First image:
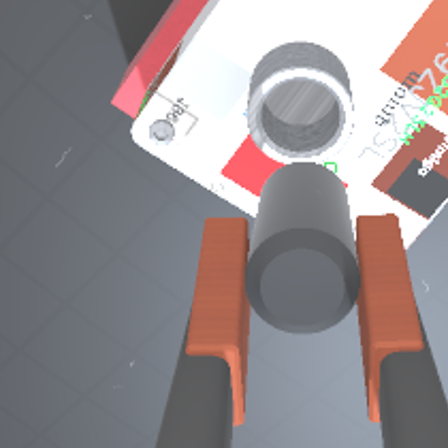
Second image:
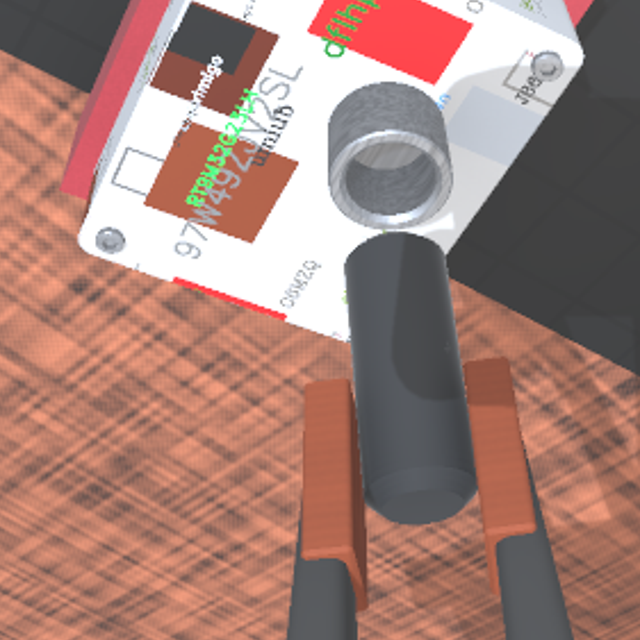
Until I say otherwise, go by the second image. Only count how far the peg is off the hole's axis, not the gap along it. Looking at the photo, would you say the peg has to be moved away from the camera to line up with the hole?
Yes
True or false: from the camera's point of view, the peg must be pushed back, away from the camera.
True
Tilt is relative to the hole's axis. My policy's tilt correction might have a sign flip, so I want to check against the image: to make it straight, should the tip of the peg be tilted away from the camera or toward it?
The tip should be tilted away from the camera.
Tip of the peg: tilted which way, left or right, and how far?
2° to the left
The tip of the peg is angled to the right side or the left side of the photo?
It is angled to the left side.
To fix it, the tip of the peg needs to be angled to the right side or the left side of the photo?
It needs to be angled to the right side.
